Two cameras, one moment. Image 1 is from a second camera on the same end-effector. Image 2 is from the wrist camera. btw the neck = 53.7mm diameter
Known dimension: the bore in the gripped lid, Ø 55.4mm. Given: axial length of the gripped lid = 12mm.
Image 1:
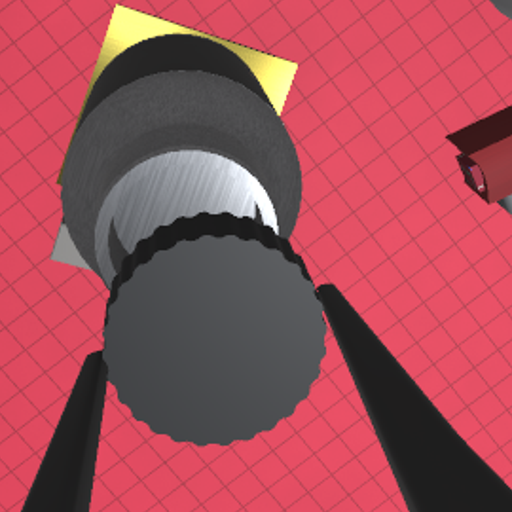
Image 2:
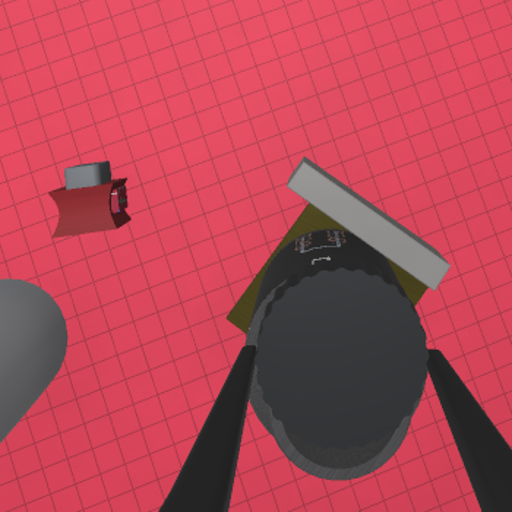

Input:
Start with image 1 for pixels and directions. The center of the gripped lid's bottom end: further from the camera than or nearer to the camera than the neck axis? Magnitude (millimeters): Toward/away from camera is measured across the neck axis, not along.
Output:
22.3 mm further
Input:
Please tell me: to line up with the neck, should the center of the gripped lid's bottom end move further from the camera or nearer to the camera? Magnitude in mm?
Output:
22.3 mm nearer
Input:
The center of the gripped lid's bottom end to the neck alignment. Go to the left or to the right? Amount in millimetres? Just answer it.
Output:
4.6 mm left
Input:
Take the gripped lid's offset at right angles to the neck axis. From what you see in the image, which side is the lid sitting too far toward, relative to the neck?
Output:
The right
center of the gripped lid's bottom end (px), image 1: [211, 311]
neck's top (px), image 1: [187, 239]
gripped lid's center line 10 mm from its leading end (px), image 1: [215, 337]
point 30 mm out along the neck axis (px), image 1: [193, 312]
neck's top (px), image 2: [340, 404]
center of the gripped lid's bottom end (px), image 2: [340, 340]
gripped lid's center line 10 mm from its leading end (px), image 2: [342, 354]
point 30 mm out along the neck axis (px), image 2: [347, 470]
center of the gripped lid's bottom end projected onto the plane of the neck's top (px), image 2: [340, 339]
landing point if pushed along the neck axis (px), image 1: [211, 311]
